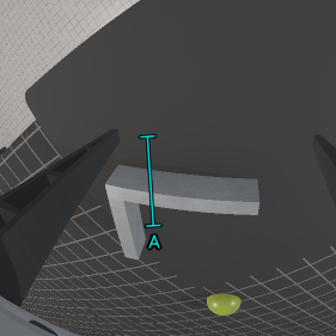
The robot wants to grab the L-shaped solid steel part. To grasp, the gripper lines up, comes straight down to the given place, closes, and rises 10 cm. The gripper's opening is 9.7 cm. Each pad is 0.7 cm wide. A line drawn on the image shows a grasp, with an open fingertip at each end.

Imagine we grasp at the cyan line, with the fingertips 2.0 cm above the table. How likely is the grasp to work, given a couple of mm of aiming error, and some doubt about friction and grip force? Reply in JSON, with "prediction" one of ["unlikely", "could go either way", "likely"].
{"prediction": "likely"}
